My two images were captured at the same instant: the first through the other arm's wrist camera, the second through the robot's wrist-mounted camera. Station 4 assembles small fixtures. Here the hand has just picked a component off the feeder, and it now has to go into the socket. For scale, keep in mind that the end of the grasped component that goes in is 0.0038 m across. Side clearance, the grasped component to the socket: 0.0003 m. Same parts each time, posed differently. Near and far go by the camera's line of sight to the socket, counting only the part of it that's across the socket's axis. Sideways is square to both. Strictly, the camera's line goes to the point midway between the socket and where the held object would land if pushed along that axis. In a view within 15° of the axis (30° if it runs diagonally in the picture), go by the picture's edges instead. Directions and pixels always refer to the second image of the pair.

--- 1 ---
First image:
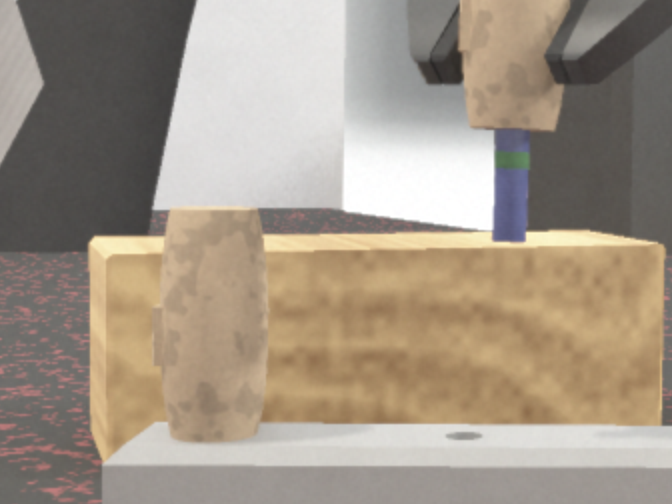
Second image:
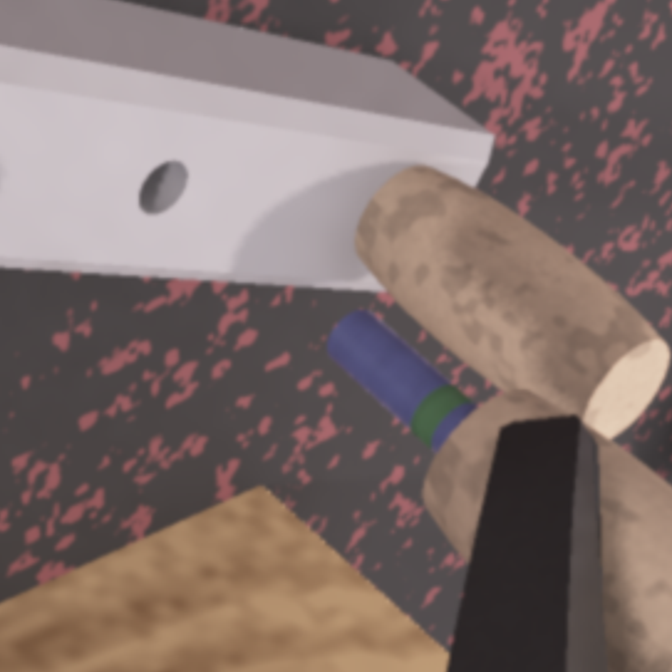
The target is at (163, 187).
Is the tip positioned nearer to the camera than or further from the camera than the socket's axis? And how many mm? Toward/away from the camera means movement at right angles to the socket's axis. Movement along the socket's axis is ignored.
Nearer, 5 mm

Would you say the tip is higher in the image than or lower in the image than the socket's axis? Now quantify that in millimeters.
0 mm

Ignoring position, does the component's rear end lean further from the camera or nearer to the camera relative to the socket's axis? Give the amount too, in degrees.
0 deg
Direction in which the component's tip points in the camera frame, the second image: [-0.65, -0.61, 0.45]

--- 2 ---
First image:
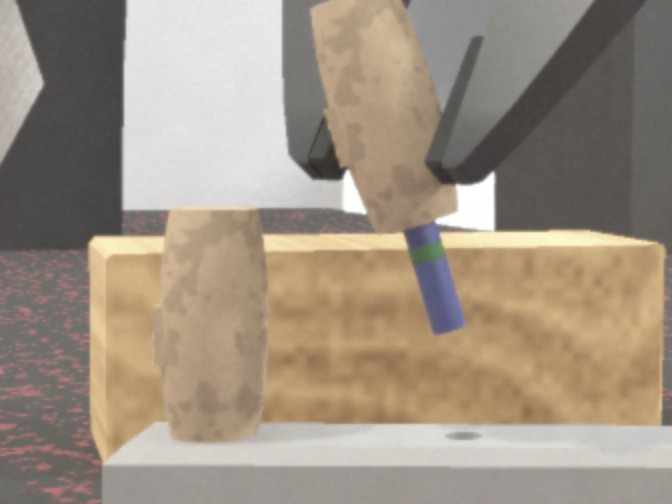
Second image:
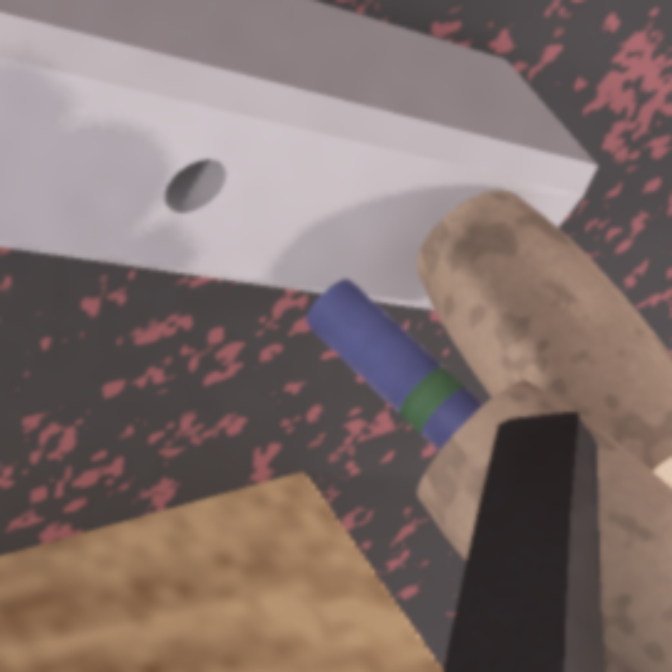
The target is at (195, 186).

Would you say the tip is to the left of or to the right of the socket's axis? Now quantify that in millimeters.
Right, 2 mm

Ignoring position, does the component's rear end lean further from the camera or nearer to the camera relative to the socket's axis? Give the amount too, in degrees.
Further, 13 deg
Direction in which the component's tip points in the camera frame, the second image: [-0.70, -0.67, 0.23]

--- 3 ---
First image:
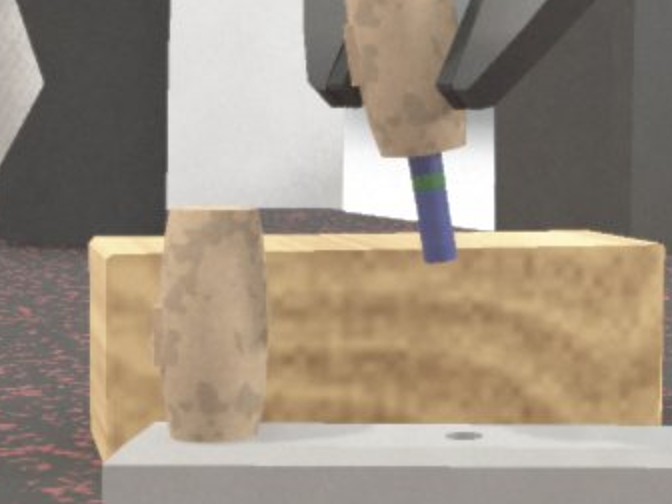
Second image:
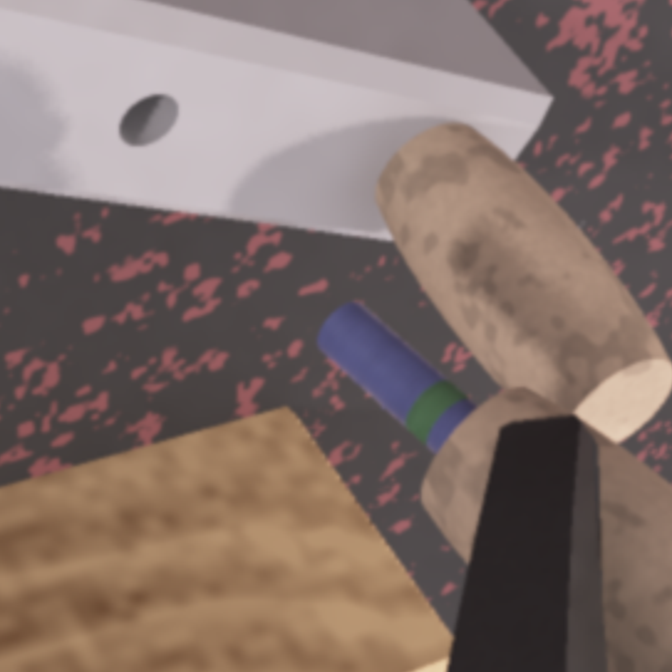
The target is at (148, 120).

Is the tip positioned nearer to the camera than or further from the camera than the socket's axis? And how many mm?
Further, 2 mm

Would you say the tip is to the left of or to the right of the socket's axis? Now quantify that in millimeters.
Right, 2 mm

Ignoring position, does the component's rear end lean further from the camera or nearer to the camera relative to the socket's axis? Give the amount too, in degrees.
Further, 4 deg
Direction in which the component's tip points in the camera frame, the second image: [-0.68, -0.62, 0.39]

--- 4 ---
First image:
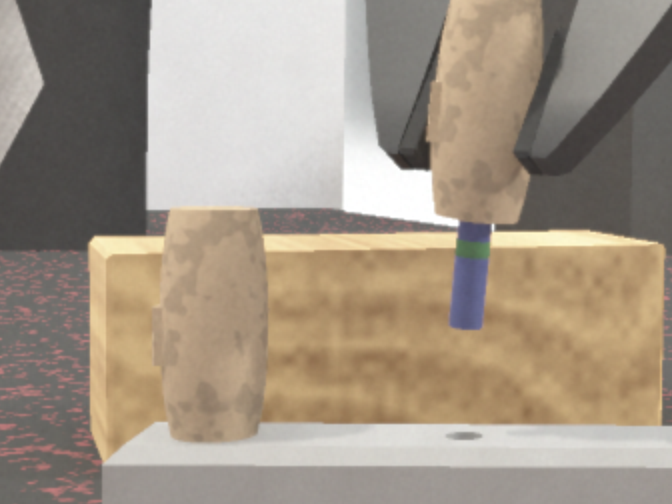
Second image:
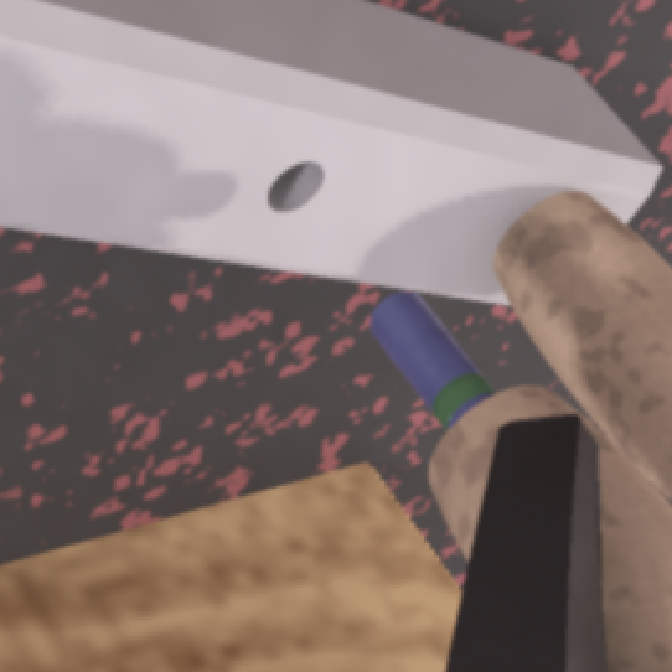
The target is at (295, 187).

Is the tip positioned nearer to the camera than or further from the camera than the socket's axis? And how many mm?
0 mm

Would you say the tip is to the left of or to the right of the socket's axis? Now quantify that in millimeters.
0 mm

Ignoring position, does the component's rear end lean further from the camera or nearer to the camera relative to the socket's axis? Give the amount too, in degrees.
Nearer, 6 deg
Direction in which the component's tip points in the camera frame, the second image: [-0.50, -0.68, 0.54]

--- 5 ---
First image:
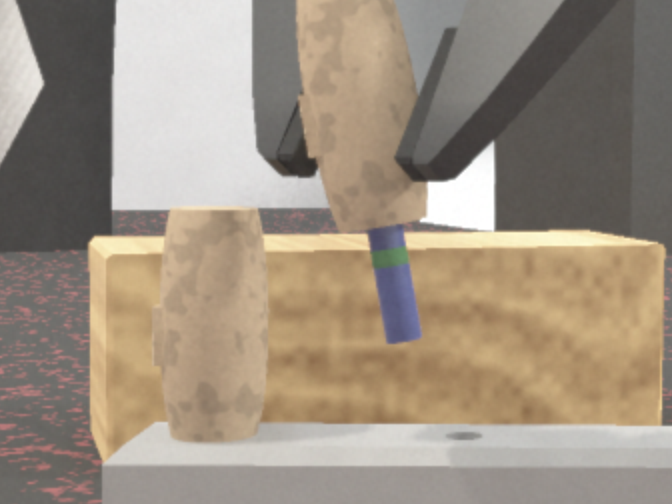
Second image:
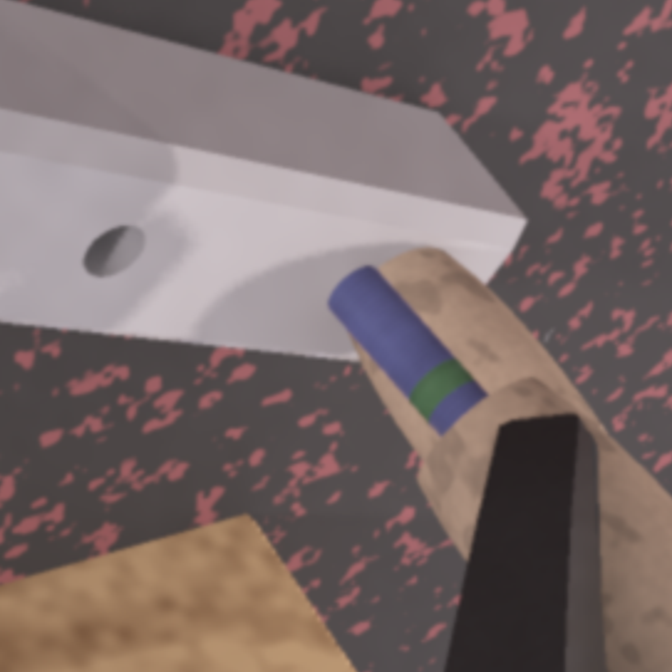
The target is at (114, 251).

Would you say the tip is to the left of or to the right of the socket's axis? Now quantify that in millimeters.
Right, 11 mm

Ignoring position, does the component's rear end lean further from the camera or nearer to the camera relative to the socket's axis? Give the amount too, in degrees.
Further, 9 deg
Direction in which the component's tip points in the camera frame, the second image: [-0.62, -0.72, 0.30]
